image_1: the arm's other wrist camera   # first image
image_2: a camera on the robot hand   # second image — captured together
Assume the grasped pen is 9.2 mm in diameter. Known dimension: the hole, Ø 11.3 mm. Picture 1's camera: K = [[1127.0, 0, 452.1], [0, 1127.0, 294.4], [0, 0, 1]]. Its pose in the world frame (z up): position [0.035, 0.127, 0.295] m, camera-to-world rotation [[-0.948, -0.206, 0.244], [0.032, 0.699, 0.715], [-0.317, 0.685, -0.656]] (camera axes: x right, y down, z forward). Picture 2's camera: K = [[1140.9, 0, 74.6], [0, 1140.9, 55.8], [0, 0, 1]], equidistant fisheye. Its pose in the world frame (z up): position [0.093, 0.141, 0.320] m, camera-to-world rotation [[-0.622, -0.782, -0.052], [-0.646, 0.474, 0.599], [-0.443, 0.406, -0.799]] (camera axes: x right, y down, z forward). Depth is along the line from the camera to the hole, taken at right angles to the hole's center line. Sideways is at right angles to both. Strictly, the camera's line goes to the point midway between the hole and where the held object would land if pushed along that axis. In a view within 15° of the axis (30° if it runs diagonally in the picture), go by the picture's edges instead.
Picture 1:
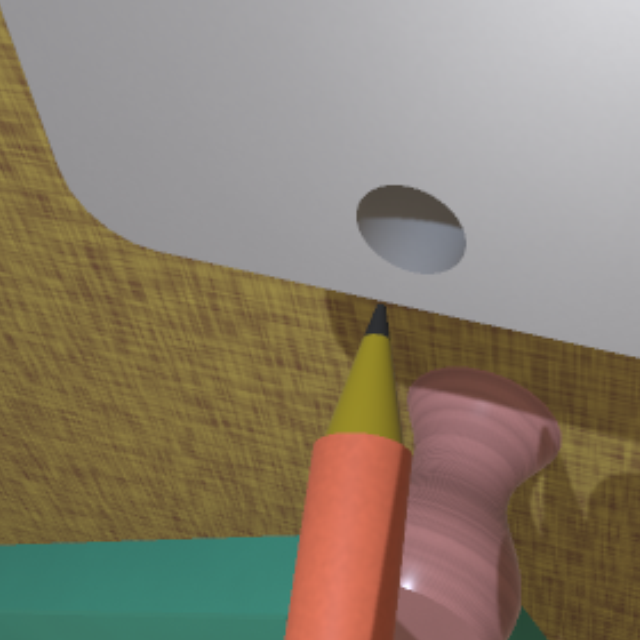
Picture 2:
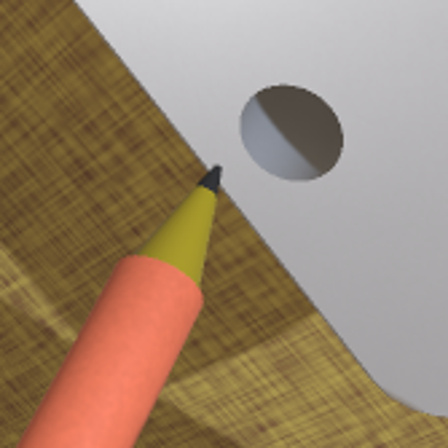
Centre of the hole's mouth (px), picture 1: [410, 231]
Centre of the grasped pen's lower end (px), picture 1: [381, 306]
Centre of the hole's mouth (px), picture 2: [290, 134]
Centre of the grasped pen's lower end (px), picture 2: [218, 167]
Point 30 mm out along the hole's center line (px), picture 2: [183, 301]
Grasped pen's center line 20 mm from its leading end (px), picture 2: [139, 323]
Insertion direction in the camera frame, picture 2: [0.44, -0.41, 0.80]
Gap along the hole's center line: 4.3 mm
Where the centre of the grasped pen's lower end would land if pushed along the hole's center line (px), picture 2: [231, 147]
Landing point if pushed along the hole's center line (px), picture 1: [396, 276]

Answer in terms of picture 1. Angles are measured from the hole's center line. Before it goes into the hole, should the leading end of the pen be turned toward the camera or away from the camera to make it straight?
away

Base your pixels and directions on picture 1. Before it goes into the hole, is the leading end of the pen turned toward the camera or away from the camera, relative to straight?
toward

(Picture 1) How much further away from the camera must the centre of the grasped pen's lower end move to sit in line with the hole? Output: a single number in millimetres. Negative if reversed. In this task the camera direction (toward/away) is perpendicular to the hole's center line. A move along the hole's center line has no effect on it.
-7.0

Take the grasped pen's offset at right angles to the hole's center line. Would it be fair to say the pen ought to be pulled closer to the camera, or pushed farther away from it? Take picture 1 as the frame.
pulled

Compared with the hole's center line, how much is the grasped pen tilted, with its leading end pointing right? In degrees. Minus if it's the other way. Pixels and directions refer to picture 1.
-18

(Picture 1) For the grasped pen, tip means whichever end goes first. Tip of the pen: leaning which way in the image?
Left
